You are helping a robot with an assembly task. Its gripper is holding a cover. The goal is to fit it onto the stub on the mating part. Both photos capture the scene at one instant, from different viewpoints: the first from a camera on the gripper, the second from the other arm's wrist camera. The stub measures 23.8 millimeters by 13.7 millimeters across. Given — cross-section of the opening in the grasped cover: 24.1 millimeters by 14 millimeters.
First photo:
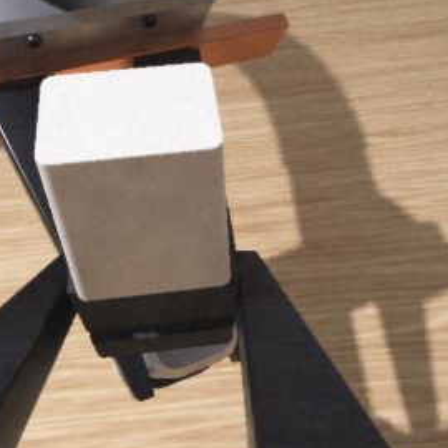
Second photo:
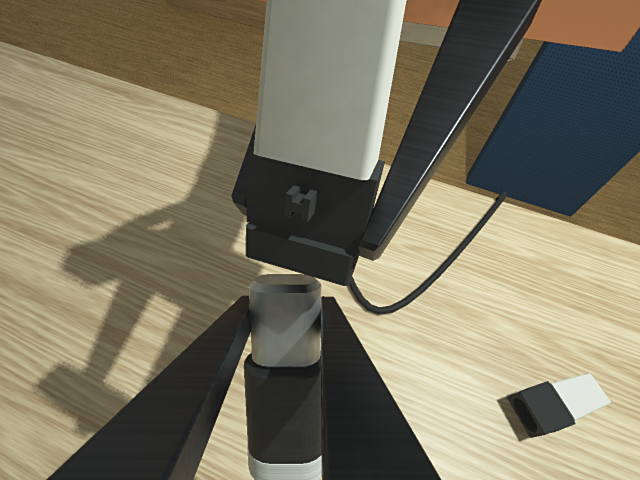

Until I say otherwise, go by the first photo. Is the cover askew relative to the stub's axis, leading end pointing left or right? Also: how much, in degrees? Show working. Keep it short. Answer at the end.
Leading end at [162, 307]
50 mm back along its center line: [141, 185]
If it were straight, that would be at [217, 268]
The difference has a component of 73.5 px left
At about 6.49 px/mm, that's 73.5 / 6.49 = 11.3 mm
Its back end leans asin(11.3 / 50) = 13° that way, so its leading end points right
So: right, 13 degrees

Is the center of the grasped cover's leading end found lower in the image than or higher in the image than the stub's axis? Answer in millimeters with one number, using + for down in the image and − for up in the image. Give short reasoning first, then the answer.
Leading end at [162, 307], stub at [194, 340]
Gap along the axis ≈ 11.7 mm
Pushed straight on, it lands at [155, 313]
Its miss has a component of 26.6 px up in the image
Scale that way ≈ 4.23 px/mm
Offset = 26.6 / 4.23 = 6.3 mm
So: -6.3

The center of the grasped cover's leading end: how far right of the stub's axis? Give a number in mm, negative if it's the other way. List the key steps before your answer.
Leading end at [162, 307], stub at [194, 340]
Gap along the axis ≈ 11.7 mm
Pushed straight on, it lands at [155, 313]
Its miss has a component of 39.8 px left
Scale that way ≈ 3.97 px/mm
Offset = 39.8 / 3.97 = 10.0 mm
So: -10.0

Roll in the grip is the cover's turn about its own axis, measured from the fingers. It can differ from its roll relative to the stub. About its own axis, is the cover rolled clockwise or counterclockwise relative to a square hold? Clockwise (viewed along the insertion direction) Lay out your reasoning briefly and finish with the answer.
Across its leading end, its midline runs from [97, 315] to [227, 300]
Square in the fingers, that would run from [98, 307] to [227, 308]
So it's rolled about 7° counterclockwise
So: counterclockwise

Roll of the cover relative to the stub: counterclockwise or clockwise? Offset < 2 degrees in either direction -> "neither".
clockwise

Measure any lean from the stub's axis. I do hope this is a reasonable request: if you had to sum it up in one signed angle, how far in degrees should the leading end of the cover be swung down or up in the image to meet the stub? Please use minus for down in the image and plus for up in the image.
+15°

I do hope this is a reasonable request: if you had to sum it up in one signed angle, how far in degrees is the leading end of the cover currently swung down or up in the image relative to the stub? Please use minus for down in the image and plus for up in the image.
-15°
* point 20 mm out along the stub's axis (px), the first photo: [214, 334]
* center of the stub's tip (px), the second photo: [285, 279]
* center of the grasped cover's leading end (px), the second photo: [306, 253]
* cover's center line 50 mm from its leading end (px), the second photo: [331, 59]
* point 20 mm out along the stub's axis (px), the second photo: [284, 218]
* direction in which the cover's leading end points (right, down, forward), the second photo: [-0.13, 0.83, 0.54]
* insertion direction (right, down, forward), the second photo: [-0.01, 0.97, 0.24]
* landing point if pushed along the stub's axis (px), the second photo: [306, 290]
